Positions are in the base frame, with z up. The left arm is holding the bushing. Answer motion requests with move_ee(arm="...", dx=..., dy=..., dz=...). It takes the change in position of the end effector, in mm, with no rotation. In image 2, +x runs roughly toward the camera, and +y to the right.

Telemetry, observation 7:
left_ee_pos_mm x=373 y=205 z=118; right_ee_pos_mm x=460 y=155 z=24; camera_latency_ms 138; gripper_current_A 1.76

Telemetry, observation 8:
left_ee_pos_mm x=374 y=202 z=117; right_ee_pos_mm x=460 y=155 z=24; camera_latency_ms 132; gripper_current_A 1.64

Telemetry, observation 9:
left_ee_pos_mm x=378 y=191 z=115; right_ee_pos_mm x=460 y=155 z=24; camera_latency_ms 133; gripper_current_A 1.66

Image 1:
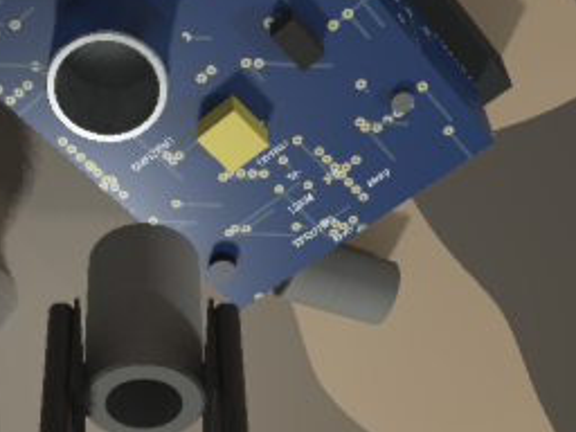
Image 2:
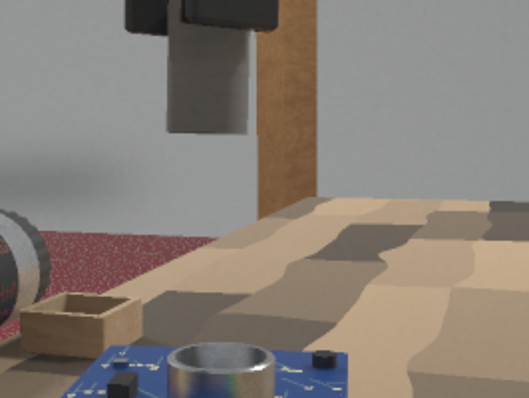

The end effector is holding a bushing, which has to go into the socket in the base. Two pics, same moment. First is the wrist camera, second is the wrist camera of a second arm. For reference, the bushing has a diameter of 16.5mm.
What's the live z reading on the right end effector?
24 mm
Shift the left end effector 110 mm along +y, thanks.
move_ee(arm="left", dx=0, dy=110, dz=0)
